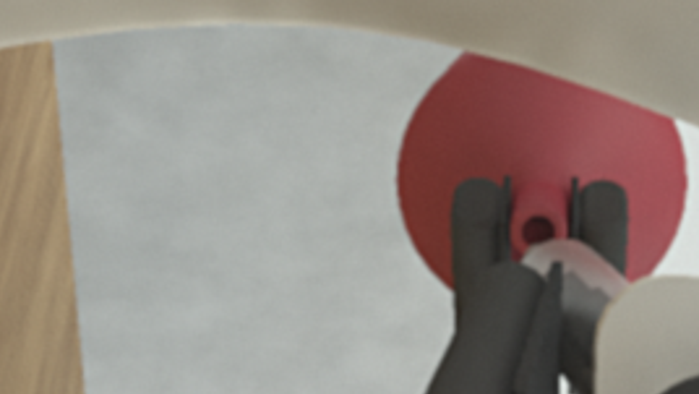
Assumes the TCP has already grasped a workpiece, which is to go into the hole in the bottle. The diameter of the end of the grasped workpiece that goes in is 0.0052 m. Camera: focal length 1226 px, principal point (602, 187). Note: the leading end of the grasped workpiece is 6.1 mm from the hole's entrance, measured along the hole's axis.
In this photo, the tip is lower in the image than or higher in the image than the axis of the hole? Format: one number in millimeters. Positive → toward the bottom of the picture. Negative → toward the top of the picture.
3

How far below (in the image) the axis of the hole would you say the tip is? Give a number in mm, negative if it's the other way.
3

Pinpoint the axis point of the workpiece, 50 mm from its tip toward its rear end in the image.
(598, 330)

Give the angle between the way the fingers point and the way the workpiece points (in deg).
16 deg

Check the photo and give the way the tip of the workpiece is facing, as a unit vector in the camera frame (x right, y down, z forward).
[-0.21, -0.13, 0.97]

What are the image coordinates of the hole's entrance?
(538, 232)

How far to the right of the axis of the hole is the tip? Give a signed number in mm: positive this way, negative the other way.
0

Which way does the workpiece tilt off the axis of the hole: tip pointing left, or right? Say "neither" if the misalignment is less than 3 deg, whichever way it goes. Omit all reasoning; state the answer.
left

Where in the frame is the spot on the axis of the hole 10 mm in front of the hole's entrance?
(537, 246)

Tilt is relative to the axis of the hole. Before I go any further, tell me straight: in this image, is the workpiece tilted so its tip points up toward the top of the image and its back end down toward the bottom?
No

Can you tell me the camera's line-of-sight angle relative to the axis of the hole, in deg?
13 deg

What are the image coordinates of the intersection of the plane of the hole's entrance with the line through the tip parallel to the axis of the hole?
(537, 247)

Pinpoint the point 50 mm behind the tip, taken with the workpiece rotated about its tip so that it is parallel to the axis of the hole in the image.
(528, 358)

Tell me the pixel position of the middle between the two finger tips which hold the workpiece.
(646, 332)

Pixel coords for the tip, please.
(536, 257)
